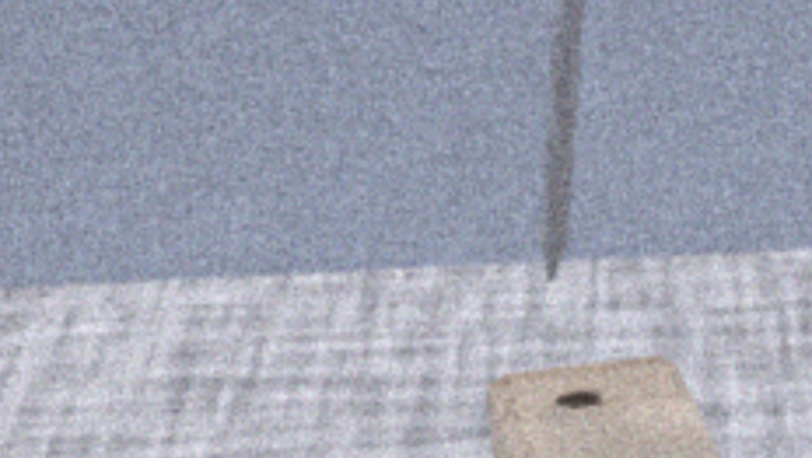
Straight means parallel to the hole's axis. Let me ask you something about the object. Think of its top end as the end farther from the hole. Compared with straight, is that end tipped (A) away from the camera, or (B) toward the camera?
B

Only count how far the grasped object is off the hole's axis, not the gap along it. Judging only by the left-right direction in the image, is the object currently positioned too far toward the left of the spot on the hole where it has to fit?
Yes

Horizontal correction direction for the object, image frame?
right

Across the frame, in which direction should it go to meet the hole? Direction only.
right

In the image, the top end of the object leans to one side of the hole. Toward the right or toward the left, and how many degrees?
Toward the right, 7.2°

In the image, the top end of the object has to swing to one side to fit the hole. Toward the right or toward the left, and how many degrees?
Toward the left, 7.2°

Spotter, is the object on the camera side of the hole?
No

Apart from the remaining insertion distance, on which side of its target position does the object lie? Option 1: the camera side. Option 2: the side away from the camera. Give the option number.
2

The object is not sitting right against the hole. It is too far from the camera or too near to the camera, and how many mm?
Too far from the camera, by 1.5 mm.
